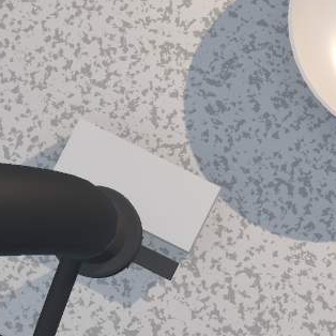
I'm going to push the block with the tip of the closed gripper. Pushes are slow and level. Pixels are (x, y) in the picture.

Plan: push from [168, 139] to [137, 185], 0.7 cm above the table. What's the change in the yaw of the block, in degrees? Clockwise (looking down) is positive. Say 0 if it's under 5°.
0
